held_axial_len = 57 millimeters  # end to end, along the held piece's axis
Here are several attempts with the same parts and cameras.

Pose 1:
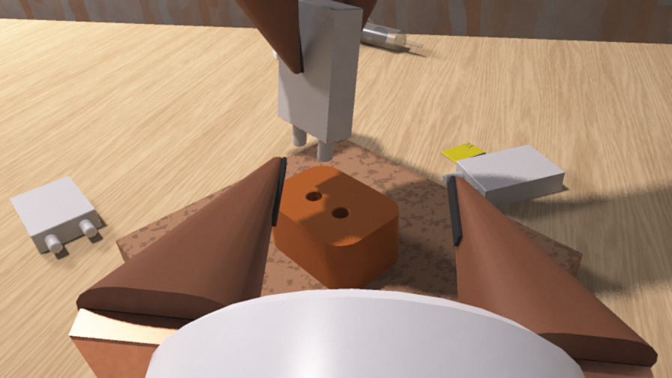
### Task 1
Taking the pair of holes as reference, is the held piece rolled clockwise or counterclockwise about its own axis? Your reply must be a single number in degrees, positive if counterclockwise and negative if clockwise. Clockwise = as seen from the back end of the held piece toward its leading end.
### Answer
-2.7
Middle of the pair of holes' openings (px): (327, 203)

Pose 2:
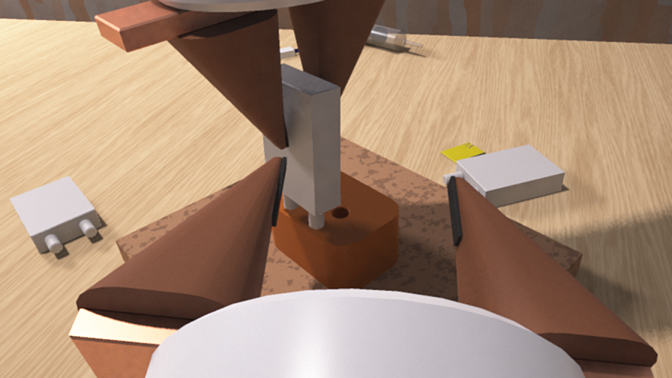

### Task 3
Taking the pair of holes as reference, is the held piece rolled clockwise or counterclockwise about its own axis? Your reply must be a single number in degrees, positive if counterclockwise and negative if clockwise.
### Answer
-2.1
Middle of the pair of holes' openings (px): (327, 203)

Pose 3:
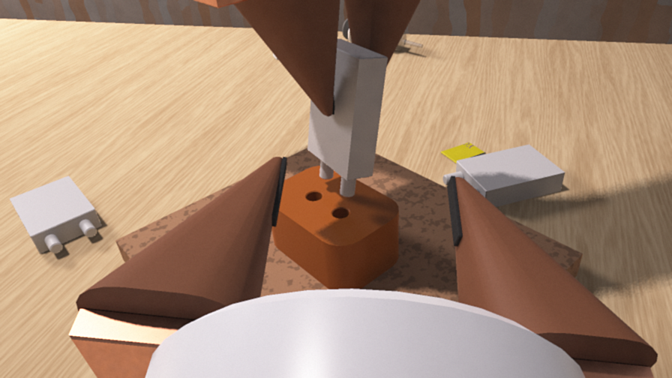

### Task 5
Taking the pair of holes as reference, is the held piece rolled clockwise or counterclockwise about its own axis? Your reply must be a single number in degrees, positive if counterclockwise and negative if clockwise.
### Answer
-11.0
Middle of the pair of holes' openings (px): (327, 203)

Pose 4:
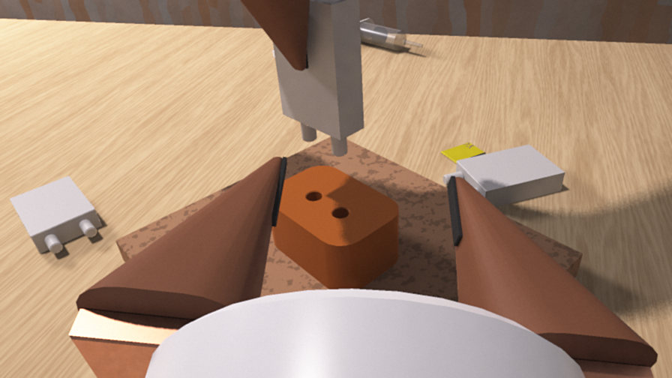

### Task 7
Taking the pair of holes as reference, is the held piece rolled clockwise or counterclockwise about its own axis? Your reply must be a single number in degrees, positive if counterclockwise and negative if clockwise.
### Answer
2.3
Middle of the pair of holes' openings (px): (327, 203)

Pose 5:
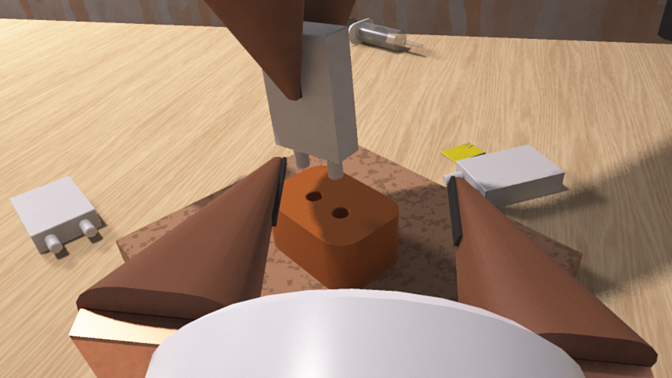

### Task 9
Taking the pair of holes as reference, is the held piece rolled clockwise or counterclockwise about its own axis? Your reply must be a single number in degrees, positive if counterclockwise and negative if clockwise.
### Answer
10.7
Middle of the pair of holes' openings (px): (327, 203)

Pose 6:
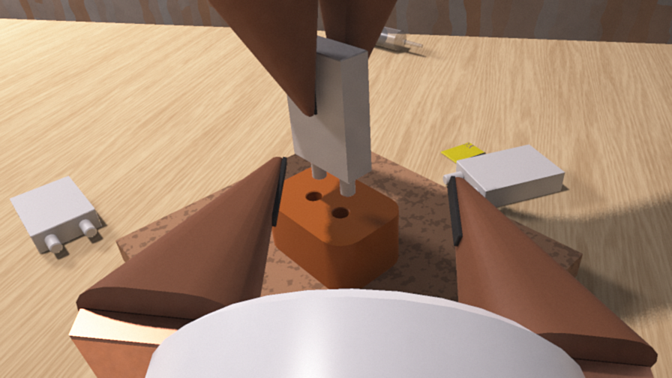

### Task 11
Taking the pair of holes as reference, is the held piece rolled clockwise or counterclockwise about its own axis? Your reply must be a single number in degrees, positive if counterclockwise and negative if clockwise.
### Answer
0.0
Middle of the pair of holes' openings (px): (327, 203)

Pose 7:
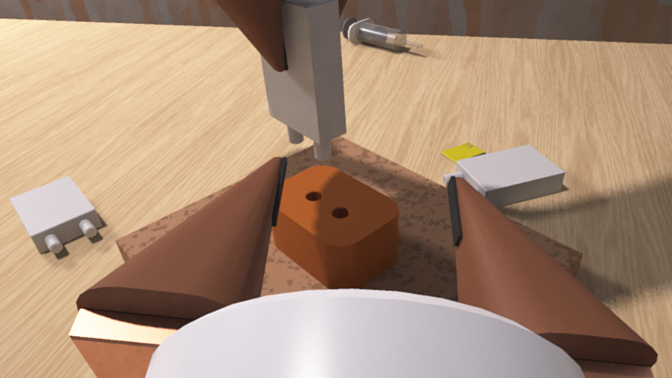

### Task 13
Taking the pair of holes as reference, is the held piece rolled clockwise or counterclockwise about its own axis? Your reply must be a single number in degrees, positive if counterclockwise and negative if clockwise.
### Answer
-2.7
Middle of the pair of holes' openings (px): (327, 203)

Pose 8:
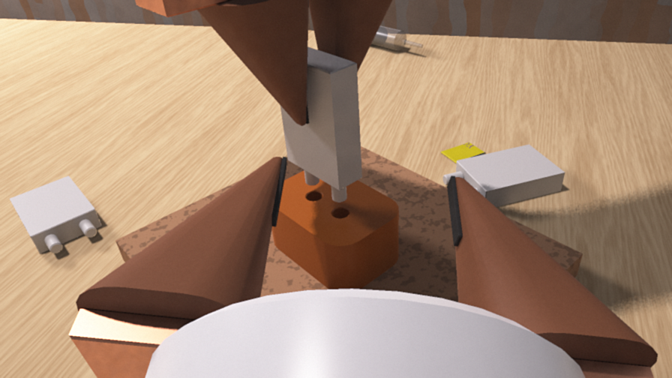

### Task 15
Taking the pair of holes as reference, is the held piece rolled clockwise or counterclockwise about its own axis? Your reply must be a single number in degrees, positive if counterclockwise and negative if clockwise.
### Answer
0.0
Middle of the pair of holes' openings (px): (327, 203)
